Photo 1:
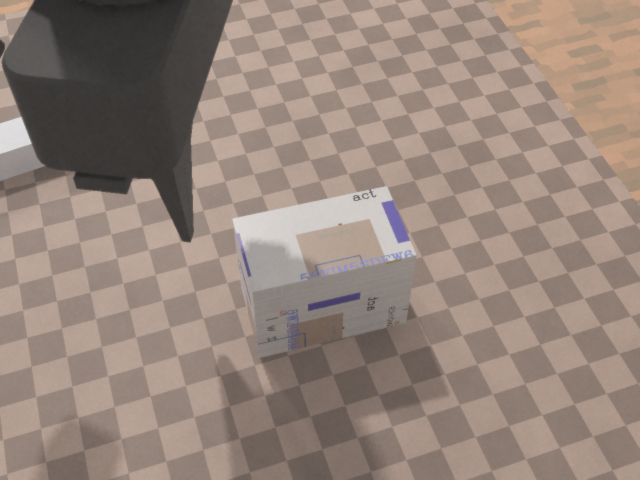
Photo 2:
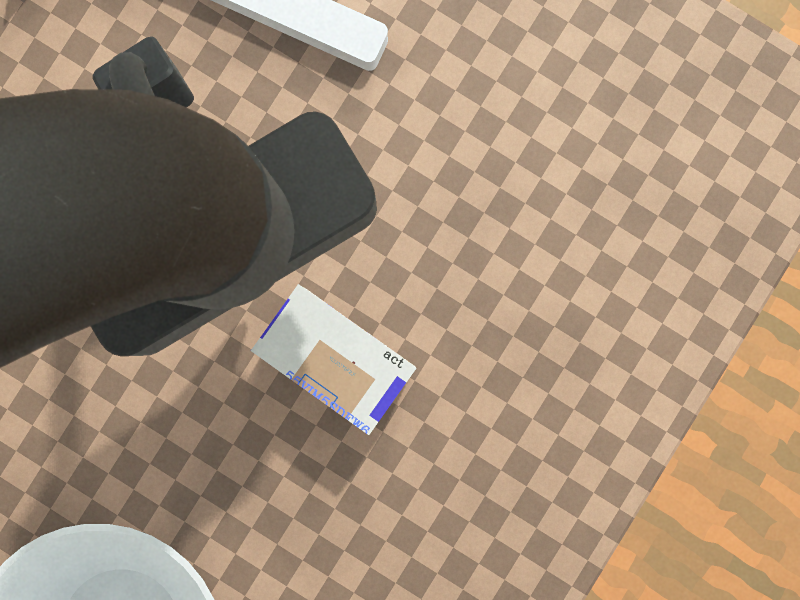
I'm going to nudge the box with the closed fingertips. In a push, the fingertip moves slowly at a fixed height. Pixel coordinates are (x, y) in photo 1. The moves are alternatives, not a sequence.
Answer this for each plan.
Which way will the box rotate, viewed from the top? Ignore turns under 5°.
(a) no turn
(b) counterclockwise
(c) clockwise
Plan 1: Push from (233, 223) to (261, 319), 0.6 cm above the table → b
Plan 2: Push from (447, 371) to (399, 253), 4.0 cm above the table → b
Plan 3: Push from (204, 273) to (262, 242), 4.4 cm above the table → c
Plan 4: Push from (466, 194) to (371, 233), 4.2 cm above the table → a
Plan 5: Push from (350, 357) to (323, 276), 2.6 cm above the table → a
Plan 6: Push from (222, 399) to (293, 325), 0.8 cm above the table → c
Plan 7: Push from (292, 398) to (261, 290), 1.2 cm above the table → c
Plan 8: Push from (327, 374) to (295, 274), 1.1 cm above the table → c
